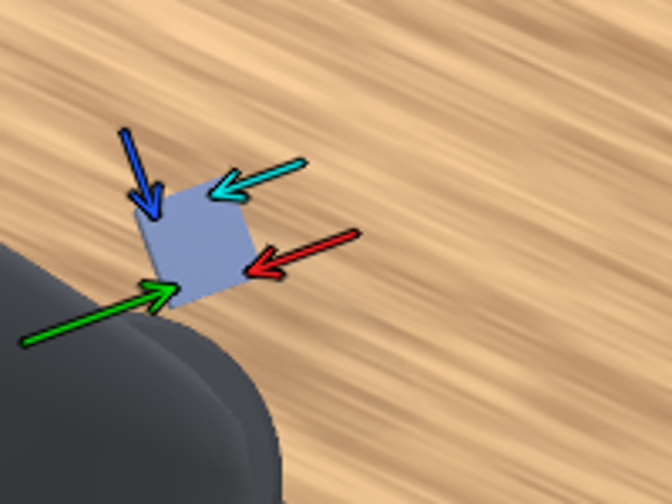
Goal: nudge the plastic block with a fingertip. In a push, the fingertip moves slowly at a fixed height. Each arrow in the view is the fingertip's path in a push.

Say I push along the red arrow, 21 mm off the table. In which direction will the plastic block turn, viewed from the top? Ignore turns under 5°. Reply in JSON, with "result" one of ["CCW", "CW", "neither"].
{"result": "CW"}
